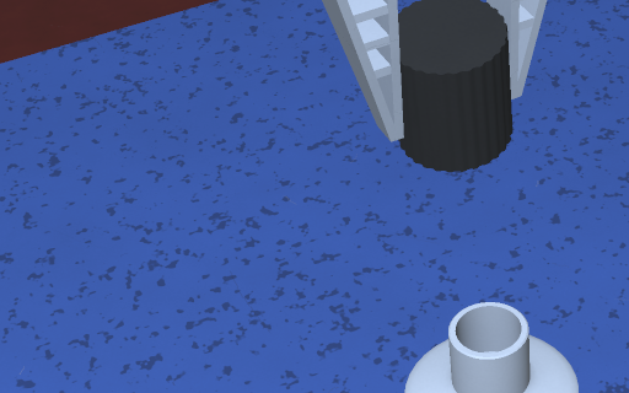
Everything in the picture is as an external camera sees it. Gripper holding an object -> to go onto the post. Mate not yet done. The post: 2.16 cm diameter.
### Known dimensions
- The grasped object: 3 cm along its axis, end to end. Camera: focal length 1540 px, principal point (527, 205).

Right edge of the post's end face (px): (527, 326)
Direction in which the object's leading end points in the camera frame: [0.03, 0.68, 0.73]
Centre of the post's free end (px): (488, 329)
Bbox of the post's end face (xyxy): [450, 302, 527, 357]
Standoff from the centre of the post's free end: 69 mm
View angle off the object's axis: 46 degrees
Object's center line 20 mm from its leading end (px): (449, 68)
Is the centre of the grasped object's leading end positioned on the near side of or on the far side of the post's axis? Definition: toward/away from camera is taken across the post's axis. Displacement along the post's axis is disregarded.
Near side
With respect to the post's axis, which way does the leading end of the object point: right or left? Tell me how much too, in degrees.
1 degree right
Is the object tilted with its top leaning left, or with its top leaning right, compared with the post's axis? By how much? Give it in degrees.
1 degree left
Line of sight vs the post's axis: 45 degrees
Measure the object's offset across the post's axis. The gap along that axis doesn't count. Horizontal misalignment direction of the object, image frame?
left
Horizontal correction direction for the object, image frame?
right
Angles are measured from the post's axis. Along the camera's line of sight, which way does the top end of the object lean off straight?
Toward the camera
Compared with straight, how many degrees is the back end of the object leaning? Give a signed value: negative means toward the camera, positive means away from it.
-6°
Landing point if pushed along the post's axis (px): (468, 336)
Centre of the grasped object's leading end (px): (455, 131)
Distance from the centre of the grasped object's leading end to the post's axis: 6 mm
